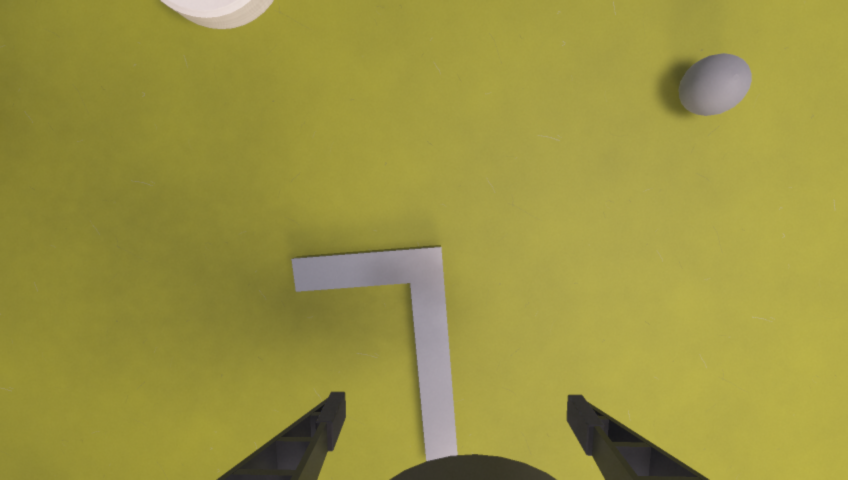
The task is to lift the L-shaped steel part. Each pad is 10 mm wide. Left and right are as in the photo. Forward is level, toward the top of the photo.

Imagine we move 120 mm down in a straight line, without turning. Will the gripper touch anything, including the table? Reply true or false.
true
